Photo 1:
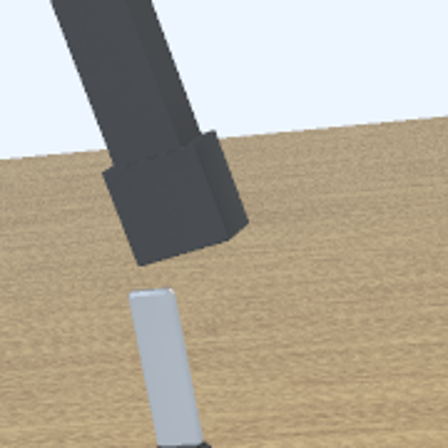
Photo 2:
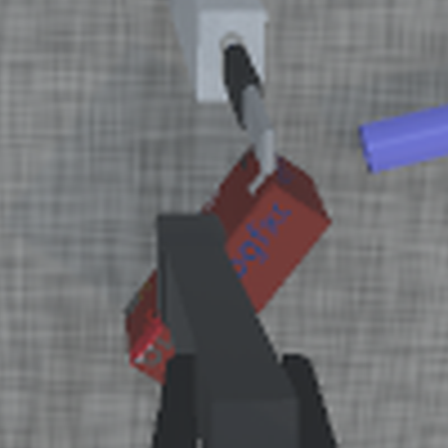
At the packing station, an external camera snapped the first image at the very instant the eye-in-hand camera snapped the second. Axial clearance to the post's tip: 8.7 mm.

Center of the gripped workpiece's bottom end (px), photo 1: [194, 245]
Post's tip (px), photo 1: [150, 289]
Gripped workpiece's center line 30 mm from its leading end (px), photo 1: [110, 24]
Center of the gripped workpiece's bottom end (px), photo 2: [186, 259]
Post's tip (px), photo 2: [269, 153]
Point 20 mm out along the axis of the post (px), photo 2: [288, 203]
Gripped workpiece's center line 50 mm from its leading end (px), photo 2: [222, 357]
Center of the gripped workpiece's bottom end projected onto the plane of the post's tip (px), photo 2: [181, 235]
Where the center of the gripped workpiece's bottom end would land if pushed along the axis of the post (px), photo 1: [206, 309]
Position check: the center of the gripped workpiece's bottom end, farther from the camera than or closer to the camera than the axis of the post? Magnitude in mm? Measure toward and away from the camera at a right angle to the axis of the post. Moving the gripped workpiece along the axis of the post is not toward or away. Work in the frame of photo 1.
Closer, 16.6 mm
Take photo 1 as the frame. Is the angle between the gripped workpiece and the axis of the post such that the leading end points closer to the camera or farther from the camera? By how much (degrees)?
Closer, 4°
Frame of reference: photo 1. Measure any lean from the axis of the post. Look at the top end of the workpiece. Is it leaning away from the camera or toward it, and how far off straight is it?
Away from the camera, 4 degrees
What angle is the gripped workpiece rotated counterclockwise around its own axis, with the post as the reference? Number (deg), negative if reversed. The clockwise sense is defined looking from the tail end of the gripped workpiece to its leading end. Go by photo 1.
1
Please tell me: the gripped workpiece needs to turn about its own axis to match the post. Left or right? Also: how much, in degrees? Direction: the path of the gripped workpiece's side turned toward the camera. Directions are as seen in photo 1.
Left, 1°
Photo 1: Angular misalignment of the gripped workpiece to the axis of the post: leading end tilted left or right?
Right
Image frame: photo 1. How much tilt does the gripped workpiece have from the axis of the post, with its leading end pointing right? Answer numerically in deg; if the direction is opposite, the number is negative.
10
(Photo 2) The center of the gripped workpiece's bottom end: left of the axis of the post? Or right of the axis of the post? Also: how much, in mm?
Left, 15.7 mm
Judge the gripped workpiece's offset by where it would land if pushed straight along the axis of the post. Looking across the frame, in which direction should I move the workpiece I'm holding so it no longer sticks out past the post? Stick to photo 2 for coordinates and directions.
To the right.
